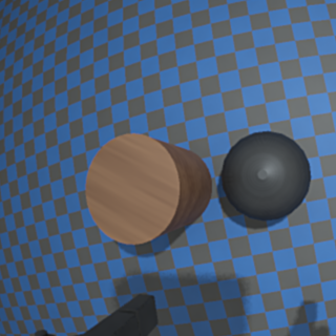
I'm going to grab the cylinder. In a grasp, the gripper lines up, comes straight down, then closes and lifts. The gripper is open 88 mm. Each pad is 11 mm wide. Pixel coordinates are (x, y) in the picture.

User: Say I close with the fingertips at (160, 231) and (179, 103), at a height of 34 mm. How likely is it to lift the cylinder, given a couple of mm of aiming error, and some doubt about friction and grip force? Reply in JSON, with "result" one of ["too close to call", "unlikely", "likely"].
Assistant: {"result": "too close to call"}
